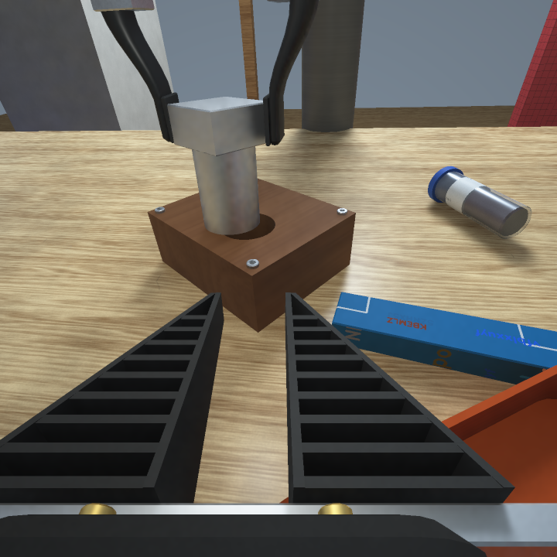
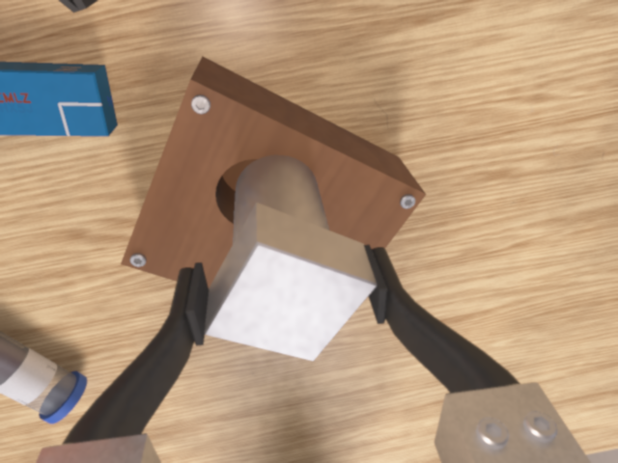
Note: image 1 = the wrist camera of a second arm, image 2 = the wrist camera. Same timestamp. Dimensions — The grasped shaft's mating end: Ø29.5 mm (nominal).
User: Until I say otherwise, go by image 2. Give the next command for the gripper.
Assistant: Tilt the grasped shaft's back end 3° nearer to the camera, pivoting on its tip. Shift the grasped shaft 7.5 mm to the left and 2.8 mm further from the camera. Then push it straight in.
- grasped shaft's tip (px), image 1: [232, 222]
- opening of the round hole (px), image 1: [247, 225]
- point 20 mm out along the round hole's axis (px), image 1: [244, 190]
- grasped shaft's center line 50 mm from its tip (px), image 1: [220, 119]
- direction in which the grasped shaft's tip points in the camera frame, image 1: [0.03, 0.82, 0.57]
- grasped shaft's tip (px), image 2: [277, 192]
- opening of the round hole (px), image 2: [256, 196]
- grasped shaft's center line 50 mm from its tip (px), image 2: [287, 291]
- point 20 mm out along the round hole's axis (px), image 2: [257, 226]
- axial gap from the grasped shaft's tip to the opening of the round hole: 2.7 mm
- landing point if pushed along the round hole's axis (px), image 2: [276, 188]
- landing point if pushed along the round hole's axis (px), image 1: [233, 226]
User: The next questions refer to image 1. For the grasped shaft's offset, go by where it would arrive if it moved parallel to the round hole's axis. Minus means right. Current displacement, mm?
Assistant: 8.0 mm
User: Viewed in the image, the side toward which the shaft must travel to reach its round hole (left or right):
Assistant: Right
